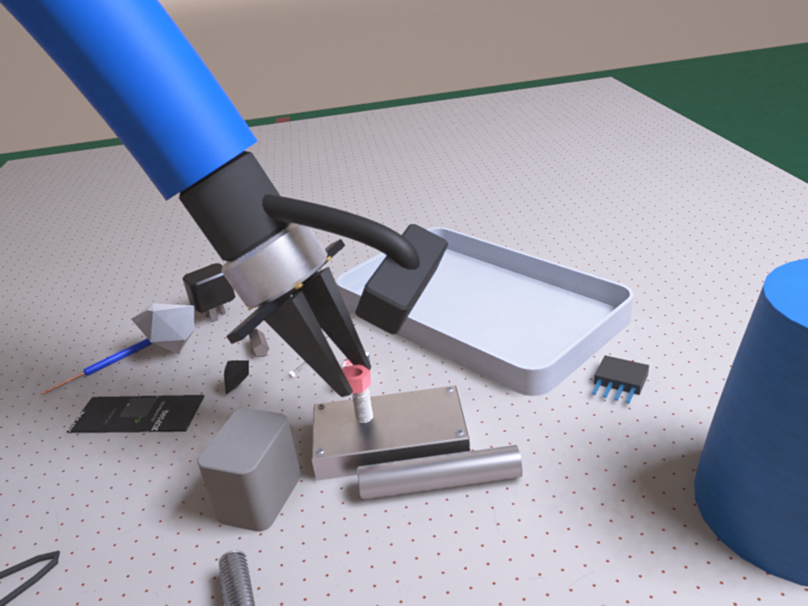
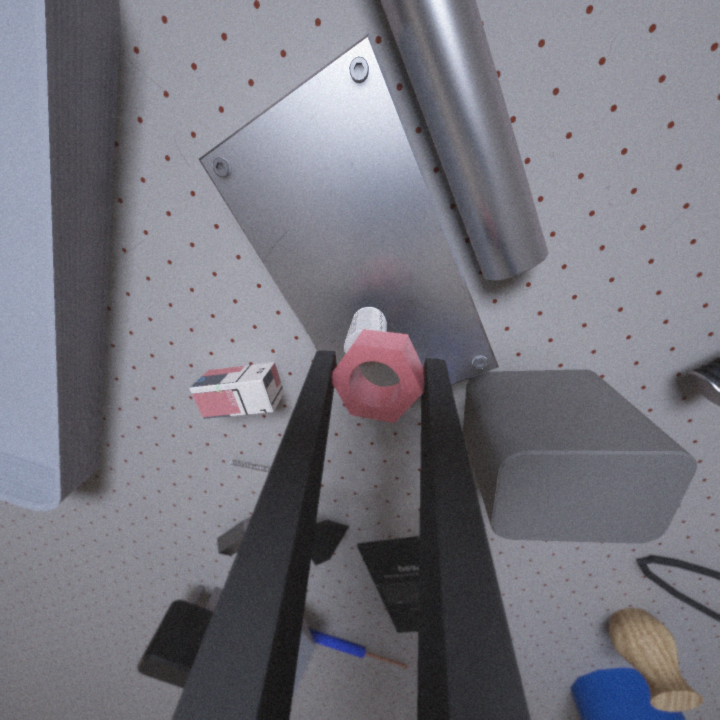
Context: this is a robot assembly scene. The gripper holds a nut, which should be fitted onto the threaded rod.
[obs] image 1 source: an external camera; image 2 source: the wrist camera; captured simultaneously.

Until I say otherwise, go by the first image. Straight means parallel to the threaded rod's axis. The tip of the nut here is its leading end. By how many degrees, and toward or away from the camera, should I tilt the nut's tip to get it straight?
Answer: 7 degrees, away from the camera.

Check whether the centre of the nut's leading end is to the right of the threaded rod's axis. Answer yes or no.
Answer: no

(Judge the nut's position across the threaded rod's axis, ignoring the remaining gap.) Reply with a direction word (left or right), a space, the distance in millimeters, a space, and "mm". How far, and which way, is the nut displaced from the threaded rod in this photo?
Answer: left 3.3 mm

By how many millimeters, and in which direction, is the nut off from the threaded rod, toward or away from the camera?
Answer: 4.3 mm toward the camera

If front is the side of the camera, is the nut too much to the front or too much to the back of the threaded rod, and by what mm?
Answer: Too much to the front, 4.3 mm.

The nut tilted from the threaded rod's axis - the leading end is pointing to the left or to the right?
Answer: left

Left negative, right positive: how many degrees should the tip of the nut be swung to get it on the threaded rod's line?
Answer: 5°

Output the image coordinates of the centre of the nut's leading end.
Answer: (354, 386)

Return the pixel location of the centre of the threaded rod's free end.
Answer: (360, 391)

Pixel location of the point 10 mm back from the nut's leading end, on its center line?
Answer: (353, 372)

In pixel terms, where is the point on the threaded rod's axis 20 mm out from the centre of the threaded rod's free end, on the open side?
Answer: (356, 367)

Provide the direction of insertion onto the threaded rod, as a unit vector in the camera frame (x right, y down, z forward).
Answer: [0.10, 0.85, 0.52]

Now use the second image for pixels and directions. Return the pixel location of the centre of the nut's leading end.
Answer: (382, 365)

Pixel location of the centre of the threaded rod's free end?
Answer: (364, 349)

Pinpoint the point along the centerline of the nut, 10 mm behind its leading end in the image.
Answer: (374, 384)

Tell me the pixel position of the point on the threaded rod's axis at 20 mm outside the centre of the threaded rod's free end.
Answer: (358, 385)

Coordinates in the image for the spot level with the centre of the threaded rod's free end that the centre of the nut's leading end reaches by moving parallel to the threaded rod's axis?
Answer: (383, 351)

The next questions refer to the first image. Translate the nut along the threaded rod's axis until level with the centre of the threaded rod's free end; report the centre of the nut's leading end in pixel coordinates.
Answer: (355, 396)
